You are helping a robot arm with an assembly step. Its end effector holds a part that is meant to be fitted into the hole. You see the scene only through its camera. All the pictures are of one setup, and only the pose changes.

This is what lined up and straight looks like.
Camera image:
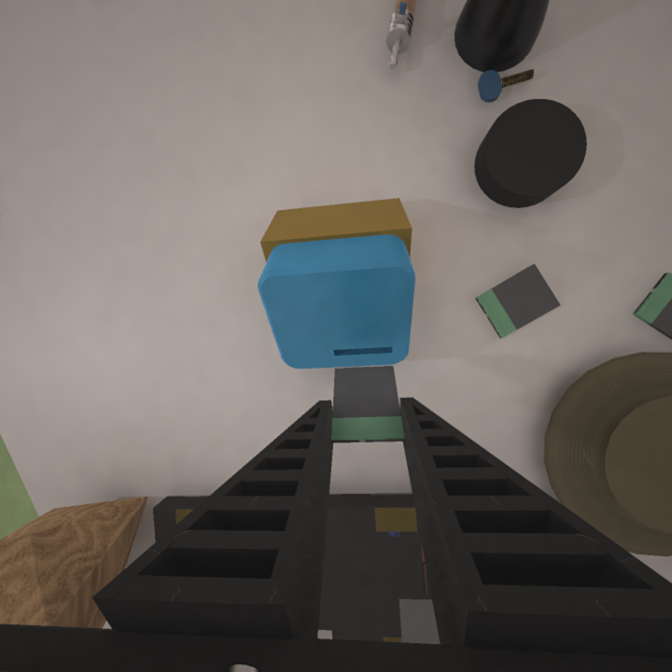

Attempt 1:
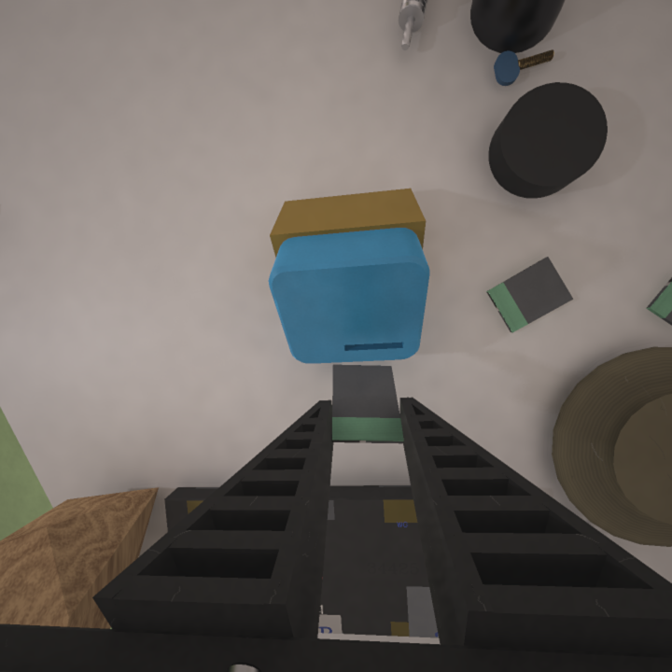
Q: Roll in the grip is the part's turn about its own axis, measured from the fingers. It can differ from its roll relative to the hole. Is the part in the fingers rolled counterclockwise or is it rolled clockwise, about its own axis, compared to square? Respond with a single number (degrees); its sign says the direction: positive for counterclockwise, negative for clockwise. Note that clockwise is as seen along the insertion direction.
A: -8
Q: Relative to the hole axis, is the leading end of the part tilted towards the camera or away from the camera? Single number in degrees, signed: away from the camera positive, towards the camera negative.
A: -1
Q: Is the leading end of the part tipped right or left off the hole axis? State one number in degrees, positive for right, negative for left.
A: -2
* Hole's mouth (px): x=373, y=346
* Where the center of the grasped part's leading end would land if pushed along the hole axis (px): x=361, y=347

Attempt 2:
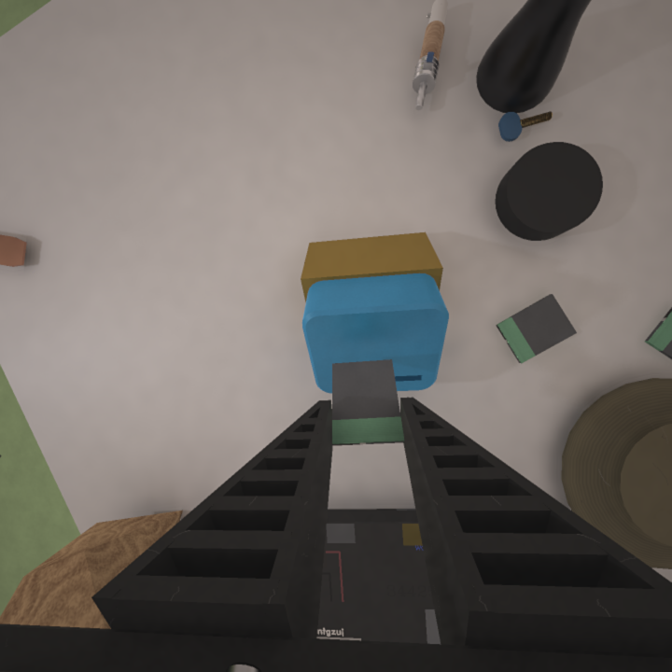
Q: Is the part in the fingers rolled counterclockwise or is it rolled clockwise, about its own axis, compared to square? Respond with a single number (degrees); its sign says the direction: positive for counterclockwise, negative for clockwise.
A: 0
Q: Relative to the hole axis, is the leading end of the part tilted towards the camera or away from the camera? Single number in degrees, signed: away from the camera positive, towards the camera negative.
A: -11
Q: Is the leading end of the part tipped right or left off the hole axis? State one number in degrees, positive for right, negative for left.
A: -1
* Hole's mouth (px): x=394, y=378
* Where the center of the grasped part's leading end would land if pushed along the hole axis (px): x=361, y=348

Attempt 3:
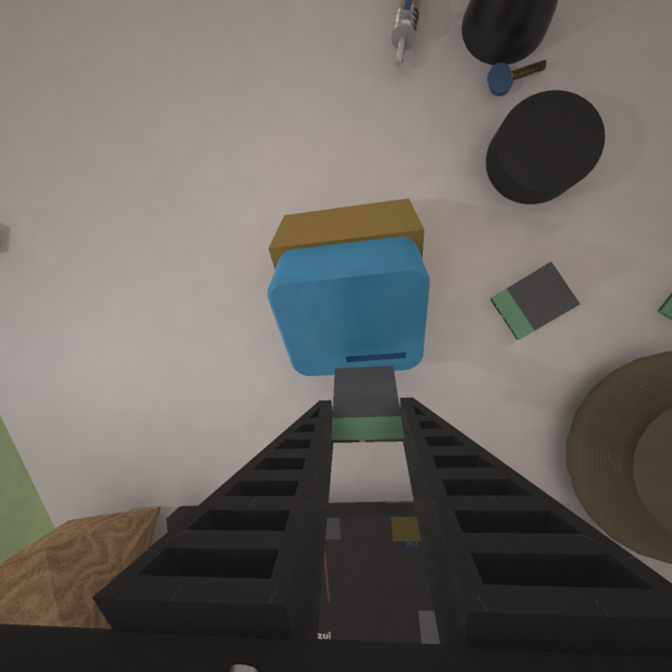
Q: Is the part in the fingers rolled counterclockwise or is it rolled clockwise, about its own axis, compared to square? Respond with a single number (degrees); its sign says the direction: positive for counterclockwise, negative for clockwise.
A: 0
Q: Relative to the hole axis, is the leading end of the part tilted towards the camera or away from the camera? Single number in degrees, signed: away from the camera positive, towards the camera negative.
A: 0
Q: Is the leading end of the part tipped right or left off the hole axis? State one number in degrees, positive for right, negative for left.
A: 0
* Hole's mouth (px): x=375, y=357
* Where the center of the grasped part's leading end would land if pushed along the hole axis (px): x=363, y=357

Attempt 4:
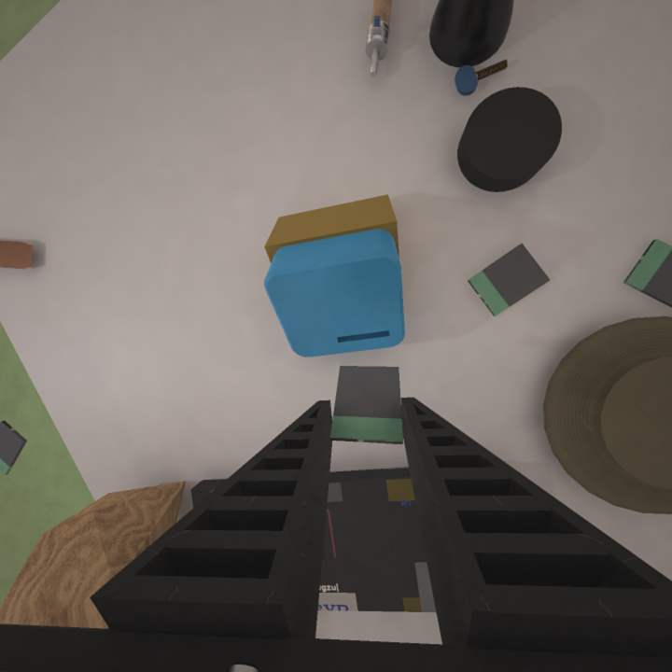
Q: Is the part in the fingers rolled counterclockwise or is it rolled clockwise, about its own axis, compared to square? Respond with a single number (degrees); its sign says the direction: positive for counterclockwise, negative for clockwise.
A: 0
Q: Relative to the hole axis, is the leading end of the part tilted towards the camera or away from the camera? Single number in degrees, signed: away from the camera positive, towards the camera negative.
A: -1
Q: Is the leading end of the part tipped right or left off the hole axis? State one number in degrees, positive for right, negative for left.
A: 5
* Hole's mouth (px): x=362, y=336
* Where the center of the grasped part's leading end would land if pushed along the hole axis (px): x=366, y=329

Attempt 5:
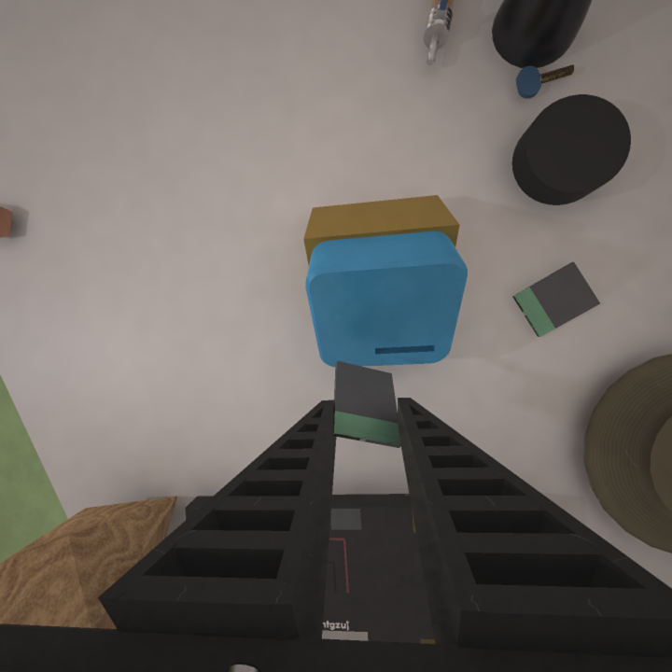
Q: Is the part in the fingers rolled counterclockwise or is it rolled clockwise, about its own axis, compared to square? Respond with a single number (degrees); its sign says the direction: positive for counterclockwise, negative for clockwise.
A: -23
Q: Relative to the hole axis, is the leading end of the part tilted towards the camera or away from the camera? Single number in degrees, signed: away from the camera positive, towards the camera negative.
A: 0
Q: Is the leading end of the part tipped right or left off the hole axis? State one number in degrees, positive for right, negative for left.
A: 0
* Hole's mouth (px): x=404, y=349
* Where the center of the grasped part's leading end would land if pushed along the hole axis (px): x=363, y=351
